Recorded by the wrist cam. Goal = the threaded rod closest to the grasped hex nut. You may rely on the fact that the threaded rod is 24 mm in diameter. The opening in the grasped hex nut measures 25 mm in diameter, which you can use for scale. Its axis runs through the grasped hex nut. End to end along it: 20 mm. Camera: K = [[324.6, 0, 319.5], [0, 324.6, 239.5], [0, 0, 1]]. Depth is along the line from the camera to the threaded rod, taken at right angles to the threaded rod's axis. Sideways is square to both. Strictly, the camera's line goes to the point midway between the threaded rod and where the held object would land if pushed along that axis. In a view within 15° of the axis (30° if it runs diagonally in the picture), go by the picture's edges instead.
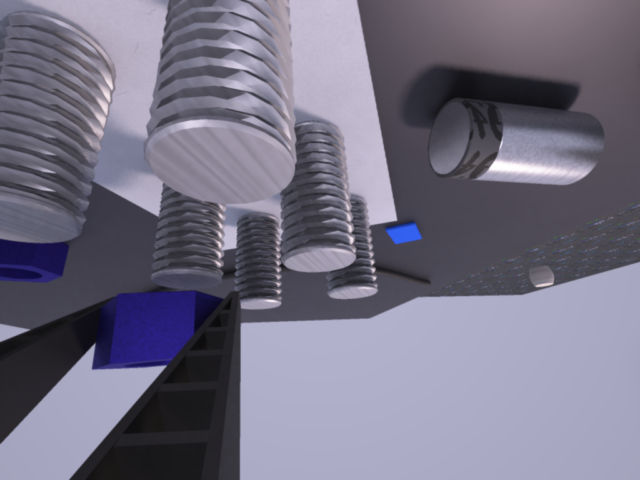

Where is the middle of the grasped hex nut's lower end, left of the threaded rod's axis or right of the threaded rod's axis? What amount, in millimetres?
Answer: Left, 5.2 mm
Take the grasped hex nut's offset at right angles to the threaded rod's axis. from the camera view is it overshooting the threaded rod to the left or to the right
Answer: to the left
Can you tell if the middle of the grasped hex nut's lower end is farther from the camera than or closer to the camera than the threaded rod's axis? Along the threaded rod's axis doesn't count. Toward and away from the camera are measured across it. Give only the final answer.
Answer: Farther
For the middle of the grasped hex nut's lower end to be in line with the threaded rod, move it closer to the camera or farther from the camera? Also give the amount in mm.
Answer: Closer, 11.9 mm
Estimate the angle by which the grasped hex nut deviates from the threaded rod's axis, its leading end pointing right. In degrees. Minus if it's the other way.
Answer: -2
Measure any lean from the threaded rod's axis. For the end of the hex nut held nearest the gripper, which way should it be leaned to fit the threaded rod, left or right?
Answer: left
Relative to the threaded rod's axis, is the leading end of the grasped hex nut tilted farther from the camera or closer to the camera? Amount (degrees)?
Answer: Farther, 1 degree
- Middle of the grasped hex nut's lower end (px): [169, 303]
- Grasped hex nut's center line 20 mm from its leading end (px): [165, 361]
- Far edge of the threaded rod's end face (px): [186, 289]
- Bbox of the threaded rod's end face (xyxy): [152, 273, 219, 289]
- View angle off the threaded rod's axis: 76 degrees
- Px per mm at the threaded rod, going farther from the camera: 0.7
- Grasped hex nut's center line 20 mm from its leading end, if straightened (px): [163, 361]
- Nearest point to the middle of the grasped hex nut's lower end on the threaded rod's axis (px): [186, 297]
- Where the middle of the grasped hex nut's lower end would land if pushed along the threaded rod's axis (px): [170, 289]
